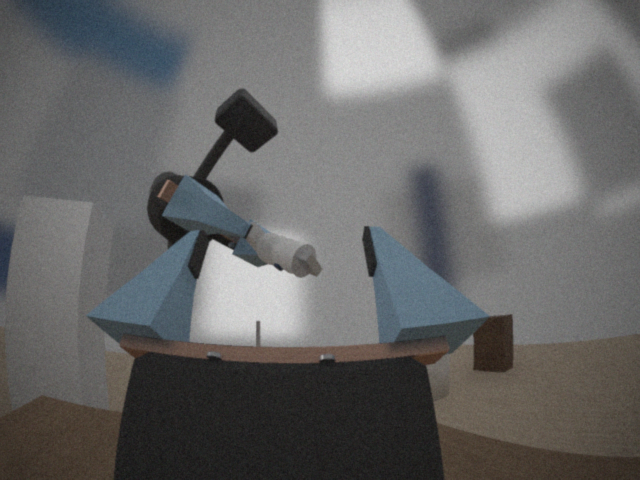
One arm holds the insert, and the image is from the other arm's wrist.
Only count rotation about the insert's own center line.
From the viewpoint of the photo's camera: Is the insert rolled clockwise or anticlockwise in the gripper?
Clockwise
